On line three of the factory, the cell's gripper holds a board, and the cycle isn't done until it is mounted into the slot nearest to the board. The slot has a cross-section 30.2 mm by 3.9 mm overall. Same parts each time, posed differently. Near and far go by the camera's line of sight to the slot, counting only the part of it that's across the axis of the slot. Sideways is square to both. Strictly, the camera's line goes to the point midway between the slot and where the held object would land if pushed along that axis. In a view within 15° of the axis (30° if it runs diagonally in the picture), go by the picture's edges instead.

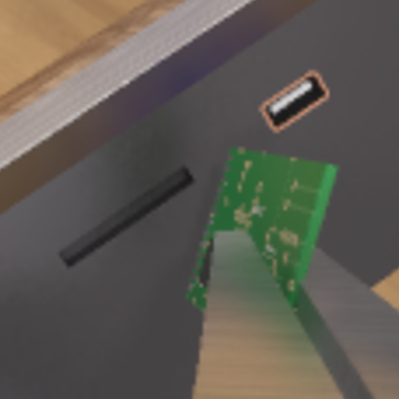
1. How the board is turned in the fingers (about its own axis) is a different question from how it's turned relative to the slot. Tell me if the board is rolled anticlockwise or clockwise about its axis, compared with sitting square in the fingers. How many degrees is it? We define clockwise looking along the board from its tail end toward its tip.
Clockwise, 15°
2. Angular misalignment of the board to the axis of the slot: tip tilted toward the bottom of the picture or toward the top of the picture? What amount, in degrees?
Down, 6°
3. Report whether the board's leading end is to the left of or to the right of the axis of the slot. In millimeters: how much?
Right, 11.9 mm
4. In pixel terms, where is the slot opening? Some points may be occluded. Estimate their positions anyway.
(127,216)
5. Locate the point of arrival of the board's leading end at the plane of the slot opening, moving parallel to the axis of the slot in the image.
(186,203)

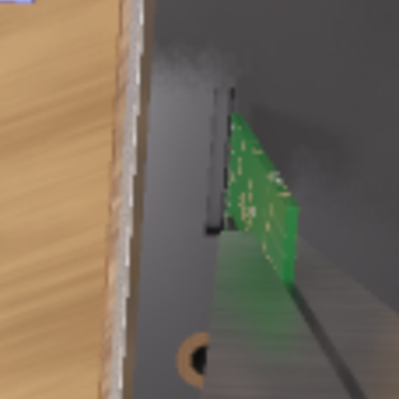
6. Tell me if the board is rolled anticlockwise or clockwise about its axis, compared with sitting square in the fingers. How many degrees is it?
0°
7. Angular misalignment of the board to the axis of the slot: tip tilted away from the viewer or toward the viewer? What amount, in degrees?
0°
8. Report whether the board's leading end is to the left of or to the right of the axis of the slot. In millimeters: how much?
0.0 mm
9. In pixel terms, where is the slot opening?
(219,162)
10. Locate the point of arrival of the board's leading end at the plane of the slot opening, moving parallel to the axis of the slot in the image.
(219,162)
